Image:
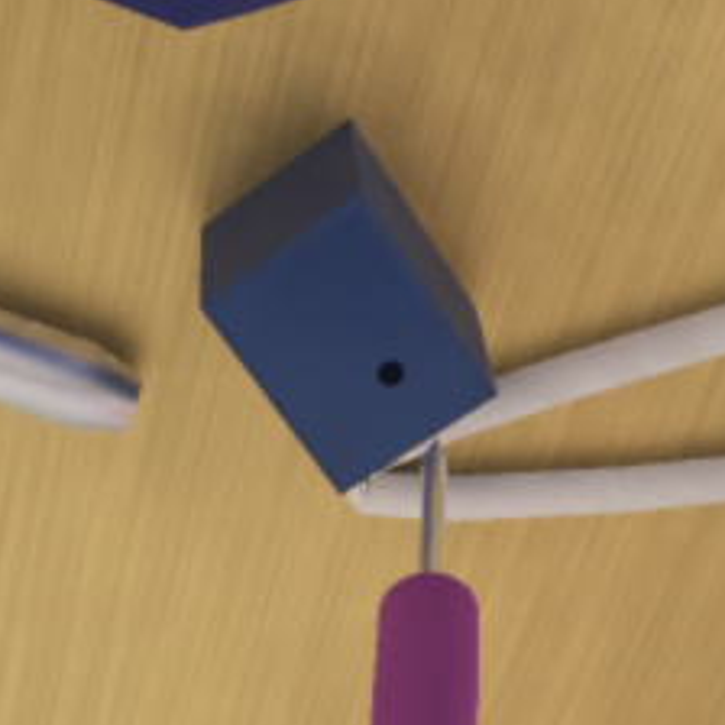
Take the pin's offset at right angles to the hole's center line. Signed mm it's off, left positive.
-3.7 mm

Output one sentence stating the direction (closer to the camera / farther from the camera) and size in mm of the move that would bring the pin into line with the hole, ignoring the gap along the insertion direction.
Move it 3.4 mm closer to the camera.

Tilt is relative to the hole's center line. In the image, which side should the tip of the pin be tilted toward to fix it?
Left

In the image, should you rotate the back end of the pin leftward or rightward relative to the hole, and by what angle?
Rightward, 6°

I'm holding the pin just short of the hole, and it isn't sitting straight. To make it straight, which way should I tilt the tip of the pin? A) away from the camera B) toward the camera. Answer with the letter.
A

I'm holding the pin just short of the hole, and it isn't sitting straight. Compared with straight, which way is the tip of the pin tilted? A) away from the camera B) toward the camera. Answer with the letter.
B

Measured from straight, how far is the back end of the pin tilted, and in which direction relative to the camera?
3°, away from the camera
